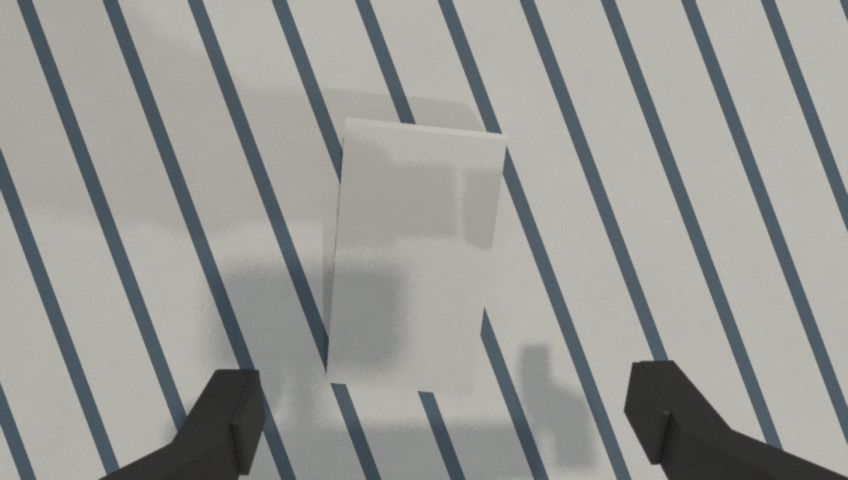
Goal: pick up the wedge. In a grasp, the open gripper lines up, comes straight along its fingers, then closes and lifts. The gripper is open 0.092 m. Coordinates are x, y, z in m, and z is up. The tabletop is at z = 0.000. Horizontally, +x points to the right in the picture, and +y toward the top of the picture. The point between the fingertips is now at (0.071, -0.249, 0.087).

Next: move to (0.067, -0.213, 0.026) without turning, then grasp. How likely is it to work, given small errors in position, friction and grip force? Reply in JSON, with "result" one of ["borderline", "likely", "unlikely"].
{"result": "unlikely"}

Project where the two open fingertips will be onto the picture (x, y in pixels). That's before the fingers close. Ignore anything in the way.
(295, 249) and (551, 246)

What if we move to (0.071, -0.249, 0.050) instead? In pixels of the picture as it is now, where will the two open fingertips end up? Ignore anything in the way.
(292, 364) and (583, 358)

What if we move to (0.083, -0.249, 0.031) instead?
(336, 353) and (598, 347)

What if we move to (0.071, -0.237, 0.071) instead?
(277, 334) and (605, 328)
